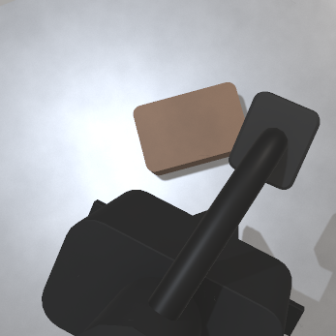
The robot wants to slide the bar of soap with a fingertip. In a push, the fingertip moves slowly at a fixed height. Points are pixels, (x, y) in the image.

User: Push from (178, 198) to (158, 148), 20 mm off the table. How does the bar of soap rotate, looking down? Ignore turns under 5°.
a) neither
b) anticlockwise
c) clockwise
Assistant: c
